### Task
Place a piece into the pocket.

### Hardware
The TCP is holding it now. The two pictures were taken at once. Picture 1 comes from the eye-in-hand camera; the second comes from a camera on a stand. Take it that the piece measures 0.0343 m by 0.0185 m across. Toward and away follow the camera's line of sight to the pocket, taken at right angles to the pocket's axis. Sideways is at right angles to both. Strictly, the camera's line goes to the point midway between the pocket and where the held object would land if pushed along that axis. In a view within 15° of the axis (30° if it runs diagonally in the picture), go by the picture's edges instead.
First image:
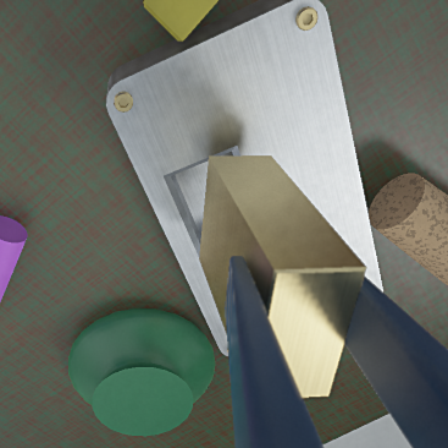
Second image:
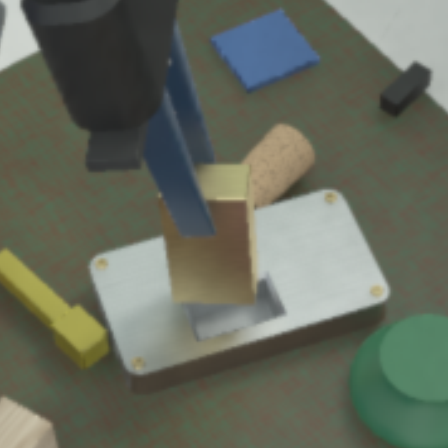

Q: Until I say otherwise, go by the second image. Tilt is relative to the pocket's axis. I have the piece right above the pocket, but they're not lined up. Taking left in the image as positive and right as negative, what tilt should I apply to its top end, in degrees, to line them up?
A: -3°
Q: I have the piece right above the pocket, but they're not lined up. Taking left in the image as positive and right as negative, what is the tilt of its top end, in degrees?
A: 3°
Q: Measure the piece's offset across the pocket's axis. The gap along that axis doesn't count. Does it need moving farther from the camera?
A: No.
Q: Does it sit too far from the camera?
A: Yes.
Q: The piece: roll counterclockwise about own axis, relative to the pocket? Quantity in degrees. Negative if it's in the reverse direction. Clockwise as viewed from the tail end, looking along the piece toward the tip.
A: -25
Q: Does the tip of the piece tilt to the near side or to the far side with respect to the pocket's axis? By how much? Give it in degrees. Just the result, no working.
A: 5° to the near side
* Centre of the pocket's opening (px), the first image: [220, 213]
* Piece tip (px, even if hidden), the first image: [232, 209]
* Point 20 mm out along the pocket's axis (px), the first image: [229, 245]
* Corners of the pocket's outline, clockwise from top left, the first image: [171, 178], [232, 153], [264, 245], [208, 265]
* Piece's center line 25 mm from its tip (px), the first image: [254, 248]
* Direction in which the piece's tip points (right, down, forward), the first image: [-0.09, -0.55, 0.83]
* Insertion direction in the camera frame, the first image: [-0.02, -0.60, 0.80]
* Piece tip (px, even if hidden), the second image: [216, 287]
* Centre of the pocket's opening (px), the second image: [232, 305]
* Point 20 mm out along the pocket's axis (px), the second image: [232, 278]
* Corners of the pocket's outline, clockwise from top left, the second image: [184, 299], [264, 275], [281, 312], [200, 337]
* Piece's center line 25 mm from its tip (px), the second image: [211, 247]
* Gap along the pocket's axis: 10.5 mm
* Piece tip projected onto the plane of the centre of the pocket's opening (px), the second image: [216, 301]
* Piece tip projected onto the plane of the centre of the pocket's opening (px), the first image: [227, 194]
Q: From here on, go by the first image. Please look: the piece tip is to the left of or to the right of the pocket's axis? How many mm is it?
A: 4.2 mm right
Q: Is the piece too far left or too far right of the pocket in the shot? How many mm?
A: Right, 4.2 mm
